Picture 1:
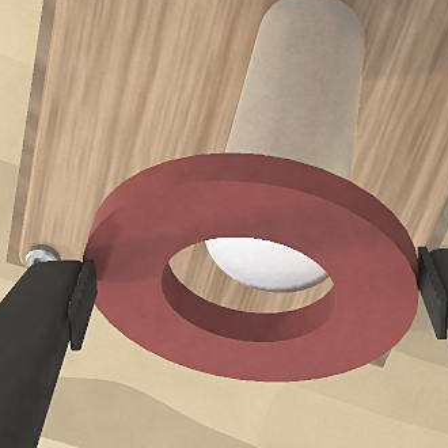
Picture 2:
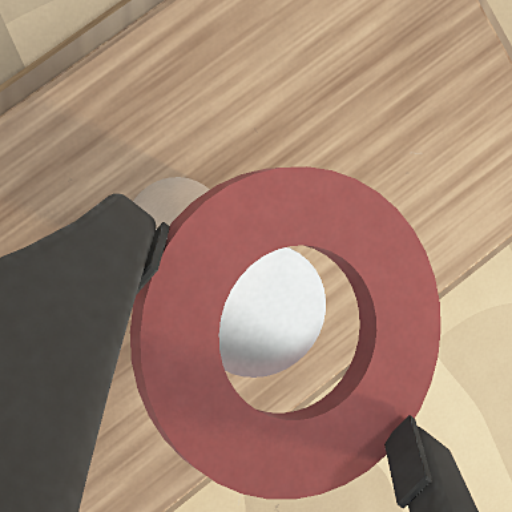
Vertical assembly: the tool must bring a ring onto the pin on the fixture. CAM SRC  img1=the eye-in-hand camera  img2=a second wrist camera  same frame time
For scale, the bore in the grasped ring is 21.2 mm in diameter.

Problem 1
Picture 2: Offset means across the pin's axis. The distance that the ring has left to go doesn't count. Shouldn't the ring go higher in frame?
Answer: Yes

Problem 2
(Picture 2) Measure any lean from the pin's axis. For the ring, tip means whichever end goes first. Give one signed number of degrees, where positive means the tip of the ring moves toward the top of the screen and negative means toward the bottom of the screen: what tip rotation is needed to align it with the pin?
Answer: 10

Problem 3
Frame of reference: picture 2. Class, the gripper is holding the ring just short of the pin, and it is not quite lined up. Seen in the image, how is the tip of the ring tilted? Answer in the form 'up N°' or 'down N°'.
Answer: down 10°

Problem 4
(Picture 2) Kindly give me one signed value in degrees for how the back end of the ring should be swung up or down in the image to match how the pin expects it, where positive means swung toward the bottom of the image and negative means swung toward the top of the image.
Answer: +10°

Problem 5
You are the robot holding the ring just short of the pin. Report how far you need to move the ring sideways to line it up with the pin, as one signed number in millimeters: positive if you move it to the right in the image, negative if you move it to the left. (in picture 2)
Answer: -1.9 mm

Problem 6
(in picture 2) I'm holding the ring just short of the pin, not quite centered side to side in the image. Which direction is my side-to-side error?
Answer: Rightward.

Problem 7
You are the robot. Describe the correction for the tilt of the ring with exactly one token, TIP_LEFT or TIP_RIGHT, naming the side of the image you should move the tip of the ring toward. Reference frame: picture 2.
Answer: TIP_RIGHT
